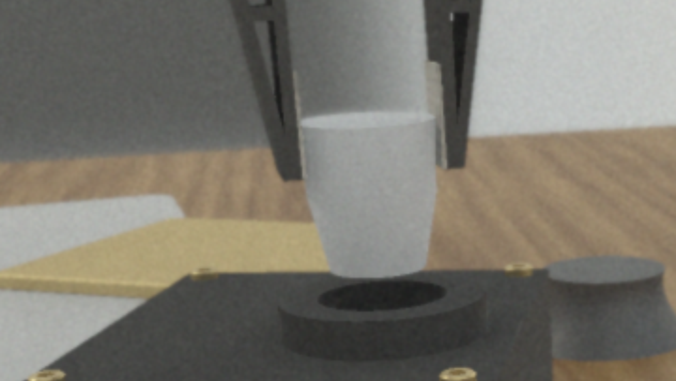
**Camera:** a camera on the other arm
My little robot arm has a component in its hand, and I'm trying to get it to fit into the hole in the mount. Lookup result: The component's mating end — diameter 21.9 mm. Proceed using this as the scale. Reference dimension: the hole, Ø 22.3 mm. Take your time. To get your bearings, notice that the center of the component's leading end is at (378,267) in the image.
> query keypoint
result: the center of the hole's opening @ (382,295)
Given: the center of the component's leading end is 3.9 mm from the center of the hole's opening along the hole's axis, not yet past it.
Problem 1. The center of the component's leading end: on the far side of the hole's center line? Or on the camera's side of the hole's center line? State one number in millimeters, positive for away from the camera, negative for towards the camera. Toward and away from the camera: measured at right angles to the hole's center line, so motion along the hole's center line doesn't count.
4.5
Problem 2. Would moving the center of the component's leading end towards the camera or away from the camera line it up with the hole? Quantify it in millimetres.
towards, 4.5 mm
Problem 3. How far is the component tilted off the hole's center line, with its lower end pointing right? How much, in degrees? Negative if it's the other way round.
0.0
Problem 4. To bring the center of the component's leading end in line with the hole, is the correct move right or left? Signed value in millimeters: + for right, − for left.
0.3
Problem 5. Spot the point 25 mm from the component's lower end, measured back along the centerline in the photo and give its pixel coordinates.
(366,120)
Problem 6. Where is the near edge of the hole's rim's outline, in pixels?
(383,310)
